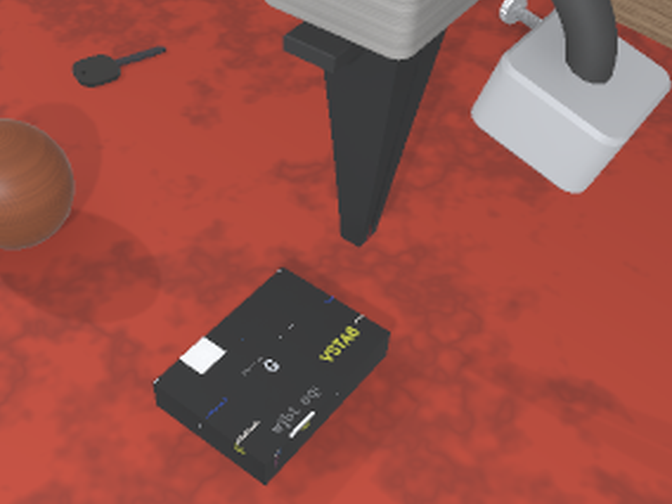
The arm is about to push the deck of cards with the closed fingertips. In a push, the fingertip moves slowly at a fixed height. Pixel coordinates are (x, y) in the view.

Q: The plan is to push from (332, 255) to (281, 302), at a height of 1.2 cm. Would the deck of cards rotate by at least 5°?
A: Yes
